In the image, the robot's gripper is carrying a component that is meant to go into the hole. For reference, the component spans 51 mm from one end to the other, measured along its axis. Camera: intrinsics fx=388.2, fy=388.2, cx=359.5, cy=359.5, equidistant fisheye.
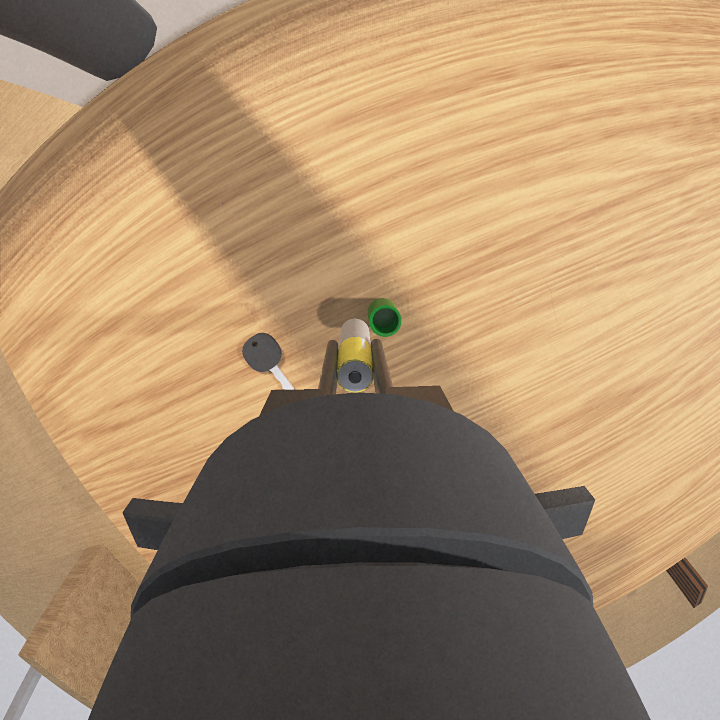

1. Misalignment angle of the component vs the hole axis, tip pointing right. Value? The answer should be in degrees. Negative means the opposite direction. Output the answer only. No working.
0

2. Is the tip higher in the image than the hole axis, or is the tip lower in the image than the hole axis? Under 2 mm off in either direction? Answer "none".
none

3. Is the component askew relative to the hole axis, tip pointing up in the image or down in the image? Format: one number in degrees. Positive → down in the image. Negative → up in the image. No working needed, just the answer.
-5

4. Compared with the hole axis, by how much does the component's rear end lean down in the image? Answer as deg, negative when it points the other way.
5

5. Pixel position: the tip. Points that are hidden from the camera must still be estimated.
(354, 332)

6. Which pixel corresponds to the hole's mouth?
(385, 321)

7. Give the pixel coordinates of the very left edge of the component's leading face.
(340, 332)

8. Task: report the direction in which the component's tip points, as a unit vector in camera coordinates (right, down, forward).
[-0.01, -0.40, 0.91]

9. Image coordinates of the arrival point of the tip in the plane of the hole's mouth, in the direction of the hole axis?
(354, 320)

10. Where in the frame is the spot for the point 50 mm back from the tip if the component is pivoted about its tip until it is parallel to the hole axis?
(355, 365)
